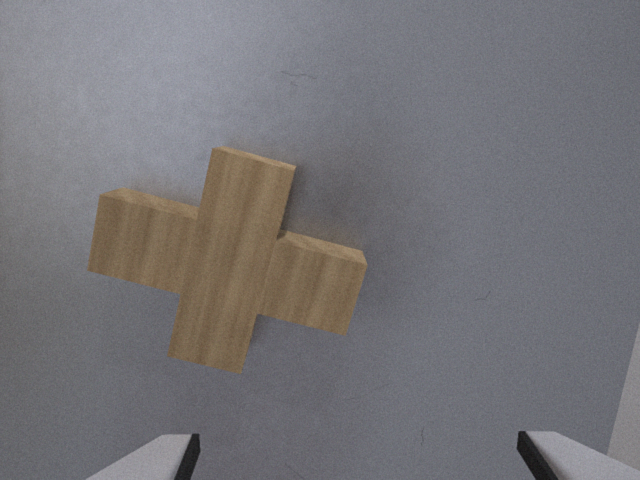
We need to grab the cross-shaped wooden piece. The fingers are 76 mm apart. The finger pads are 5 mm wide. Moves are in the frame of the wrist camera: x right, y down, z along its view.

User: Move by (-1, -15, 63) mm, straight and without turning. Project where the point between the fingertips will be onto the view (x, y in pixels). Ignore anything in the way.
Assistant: (343, 327)

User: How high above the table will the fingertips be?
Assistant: -2 mm

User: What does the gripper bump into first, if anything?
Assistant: The cross-shaped wooden piece
